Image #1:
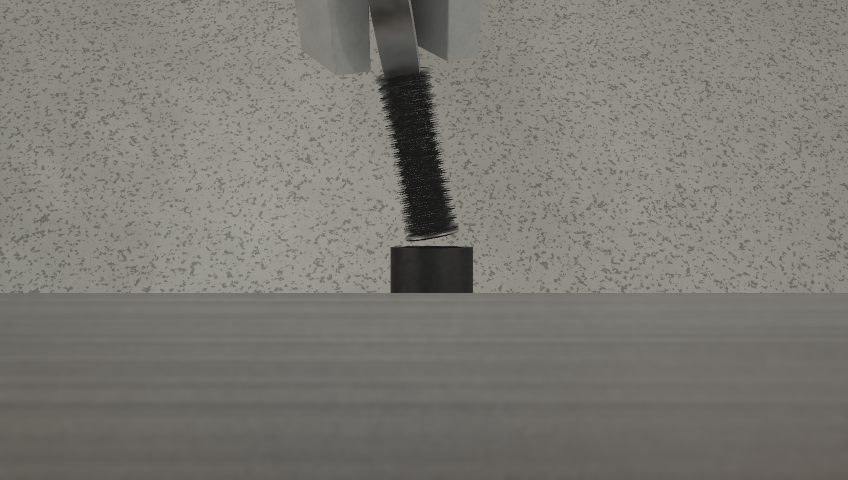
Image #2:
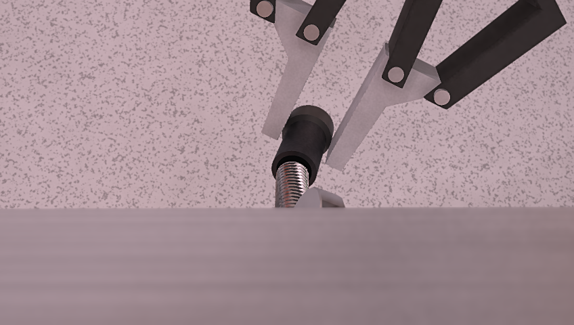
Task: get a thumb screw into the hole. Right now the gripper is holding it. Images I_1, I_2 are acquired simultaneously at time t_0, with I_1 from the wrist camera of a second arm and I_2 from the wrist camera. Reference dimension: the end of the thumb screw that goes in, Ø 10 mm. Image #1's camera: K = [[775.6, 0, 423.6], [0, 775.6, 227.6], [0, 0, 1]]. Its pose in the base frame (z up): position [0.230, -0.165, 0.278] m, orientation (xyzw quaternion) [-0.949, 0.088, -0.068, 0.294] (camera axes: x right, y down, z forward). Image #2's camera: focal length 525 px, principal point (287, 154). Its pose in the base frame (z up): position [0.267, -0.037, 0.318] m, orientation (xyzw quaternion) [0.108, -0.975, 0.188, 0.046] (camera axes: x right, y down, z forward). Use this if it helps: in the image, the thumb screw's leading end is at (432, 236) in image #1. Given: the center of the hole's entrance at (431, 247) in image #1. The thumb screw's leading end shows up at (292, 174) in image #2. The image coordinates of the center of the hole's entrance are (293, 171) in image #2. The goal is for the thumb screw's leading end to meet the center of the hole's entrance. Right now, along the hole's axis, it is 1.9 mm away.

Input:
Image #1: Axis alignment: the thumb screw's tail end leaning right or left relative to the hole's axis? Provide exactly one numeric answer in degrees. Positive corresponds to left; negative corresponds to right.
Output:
10

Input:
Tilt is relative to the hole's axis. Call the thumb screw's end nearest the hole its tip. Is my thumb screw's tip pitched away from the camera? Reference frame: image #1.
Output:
Yes.

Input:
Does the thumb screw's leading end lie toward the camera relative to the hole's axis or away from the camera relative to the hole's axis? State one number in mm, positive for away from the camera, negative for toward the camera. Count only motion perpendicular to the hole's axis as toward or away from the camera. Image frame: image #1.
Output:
0
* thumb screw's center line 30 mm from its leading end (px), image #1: (400, 63)
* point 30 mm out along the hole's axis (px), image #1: (431, 74)
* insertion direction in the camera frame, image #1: [0.00, 1.00, 0.01]
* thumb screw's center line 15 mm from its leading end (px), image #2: (292, 203)
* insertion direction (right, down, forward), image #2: [0.20, -0.50, 0.84]
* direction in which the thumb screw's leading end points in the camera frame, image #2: [0.00, -0.51, 0.86]
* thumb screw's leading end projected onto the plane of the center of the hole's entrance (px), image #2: (293, 170)
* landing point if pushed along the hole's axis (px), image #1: (432, 247)

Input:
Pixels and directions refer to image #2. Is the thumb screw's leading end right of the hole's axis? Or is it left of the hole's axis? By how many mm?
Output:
0 mm
